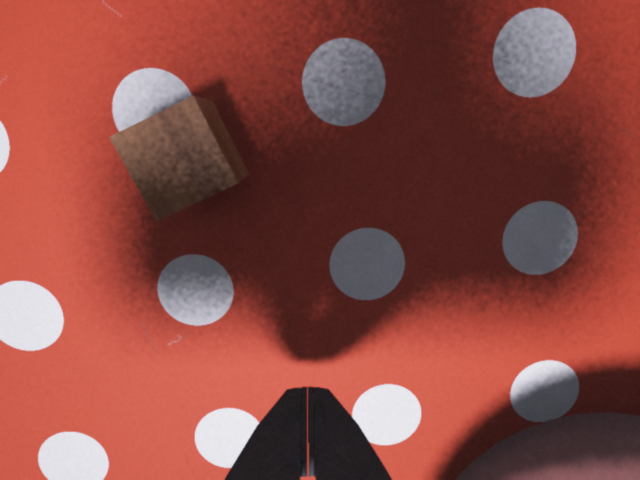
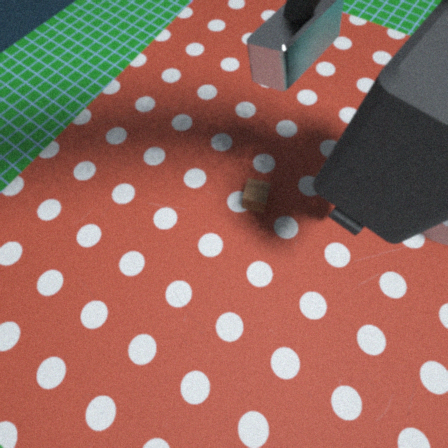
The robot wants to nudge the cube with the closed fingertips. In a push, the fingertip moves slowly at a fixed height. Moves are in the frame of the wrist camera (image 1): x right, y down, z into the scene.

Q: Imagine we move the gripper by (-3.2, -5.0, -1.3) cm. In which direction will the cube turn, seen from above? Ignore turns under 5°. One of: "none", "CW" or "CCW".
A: CW

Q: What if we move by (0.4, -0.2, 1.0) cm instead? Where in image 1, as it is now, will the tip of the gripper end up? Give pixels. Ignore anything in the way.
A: (323, 376)

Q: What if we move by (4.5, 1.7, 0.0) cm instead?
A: (476, 459)
